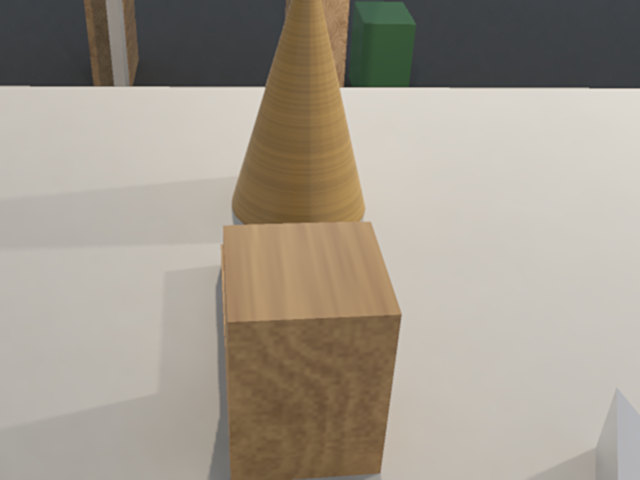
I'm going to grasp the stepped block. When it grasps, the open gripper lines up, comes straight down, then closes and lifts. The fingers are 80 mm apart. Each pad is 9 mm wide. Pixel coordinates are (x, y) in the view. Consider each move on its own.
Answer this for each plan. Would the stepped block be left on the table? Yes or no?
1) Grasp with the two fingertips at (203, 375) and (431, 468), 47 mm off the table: Yes
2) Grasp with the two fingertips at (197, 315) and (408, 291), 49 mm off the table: No
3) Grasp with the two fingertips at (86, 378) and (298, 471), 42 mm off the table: Yes
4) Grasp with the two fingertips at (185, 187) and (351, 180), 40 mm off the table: Yes
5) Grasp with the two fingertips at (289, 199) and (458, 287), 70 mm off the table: Yes
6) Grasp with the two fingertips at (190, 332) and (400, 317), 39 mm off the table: No
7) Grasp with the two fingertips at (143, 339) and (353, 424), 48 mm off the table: Yes
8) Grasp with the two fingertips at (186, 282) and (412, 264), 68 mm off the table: No
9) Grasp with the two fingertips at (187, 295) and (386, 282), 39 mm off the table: Yes
